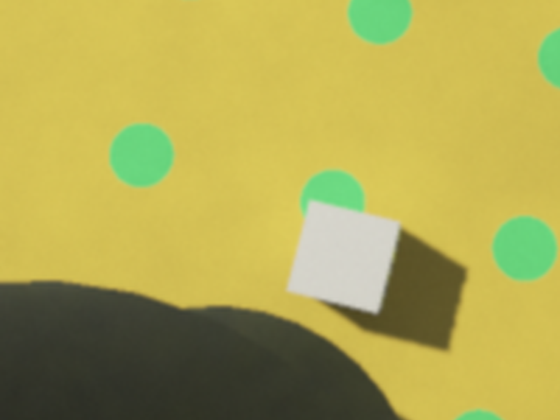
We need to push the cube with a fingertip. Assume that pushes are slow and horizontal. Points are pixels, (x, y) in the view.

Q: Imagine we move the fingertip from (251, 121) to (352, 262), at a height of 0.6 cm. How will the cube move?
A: It slides, and turns clockwise by about 20° (seen from above).
